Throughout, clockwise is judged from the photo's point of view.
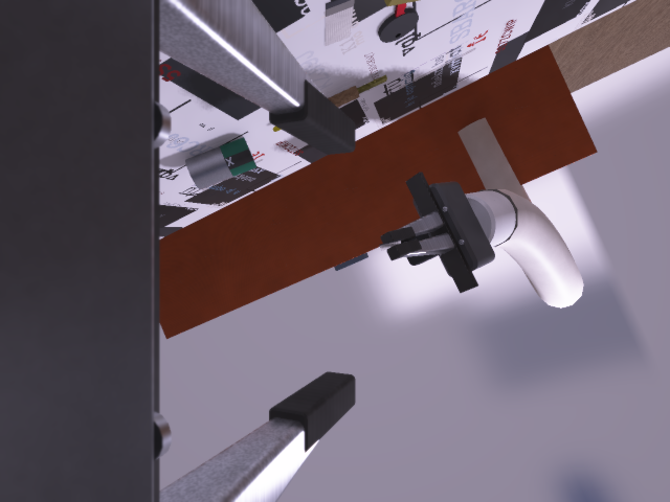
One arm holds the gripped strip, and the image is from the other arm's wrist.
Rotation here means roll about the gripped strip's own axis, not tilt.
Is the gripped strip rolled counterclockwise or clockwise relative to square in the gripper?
clockwise
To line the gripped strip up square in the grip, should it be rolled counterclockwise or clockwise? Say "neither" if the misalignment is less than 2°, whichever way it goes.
counterclockwise
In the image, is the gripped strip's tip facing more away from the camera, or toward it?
toward
